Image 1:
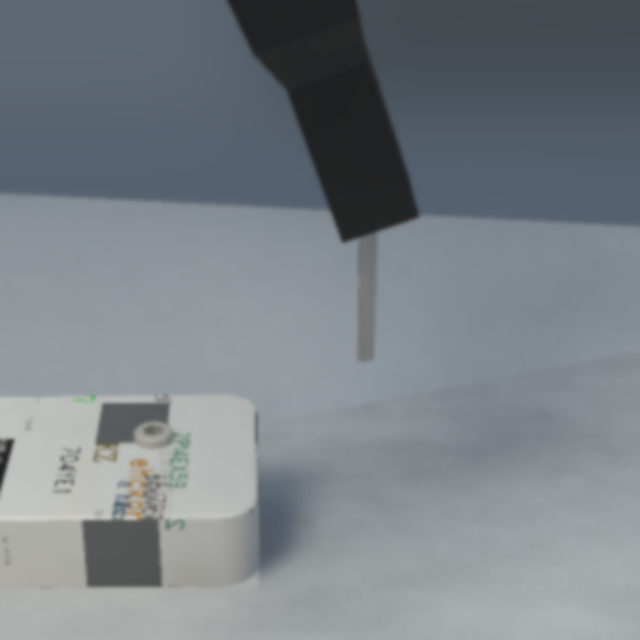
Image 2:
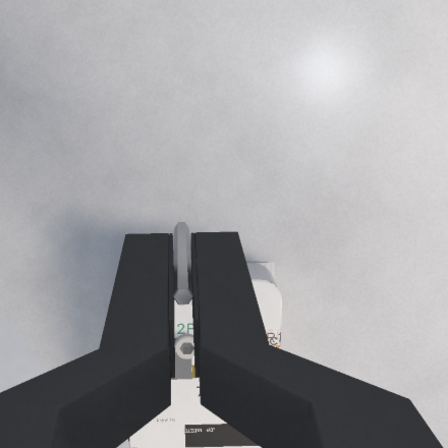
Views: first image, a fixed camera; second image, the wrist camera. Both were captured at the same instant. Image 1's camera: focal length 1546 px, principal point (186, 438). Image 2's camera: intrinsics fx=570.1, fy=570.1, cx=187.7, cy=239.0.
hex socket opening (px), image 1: (153, 430)
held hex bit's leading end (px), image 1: (365, 358)
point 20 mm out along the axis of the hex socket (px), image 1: (148, 338)
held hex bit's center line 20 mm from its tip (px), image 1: (367, 261)
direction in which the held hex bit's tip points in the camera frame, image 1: [0.04, 0.87, 0.49]
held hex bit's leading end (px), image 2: (181, 228)
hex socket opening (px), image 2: (187, 348)
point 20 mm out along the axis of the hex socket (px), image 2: (188, 383)
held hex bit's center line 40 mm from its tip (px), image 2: (182, 285)
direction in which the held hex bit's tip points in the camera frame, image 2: [-0.02, -0.28, 0.96]
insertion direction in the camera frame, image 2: [-0.02, -0.28, 0.96]
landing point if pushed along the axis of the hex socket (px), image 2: (181, 214)
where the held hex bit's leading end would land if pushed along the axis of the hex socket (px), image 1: (363, 425)
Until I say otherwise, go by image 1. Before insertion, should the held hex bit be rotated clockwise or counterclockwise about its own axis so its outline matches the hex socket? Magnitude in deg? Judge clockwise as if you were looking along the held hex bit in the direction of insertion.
0 degrees
